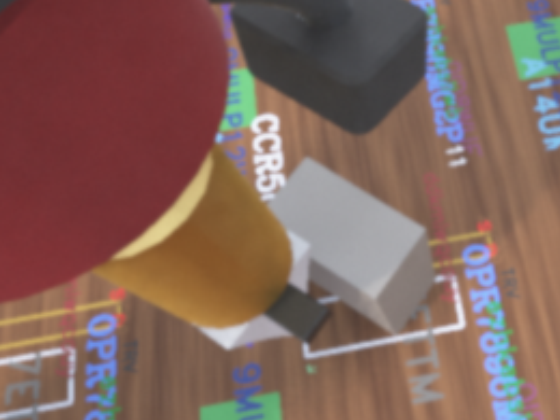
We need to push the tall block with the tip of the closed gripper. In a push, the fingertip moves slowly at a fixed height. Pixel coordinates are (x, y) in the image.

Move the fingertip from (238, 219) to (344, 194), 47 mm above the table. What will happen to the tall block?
It slides, and turns clockwise by about 25° (seen from above).

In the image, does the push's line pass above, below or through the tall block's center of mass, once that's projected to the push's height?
Above it

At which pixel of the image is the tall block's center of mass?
(355, 253)

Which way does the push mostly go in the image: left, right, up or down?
right
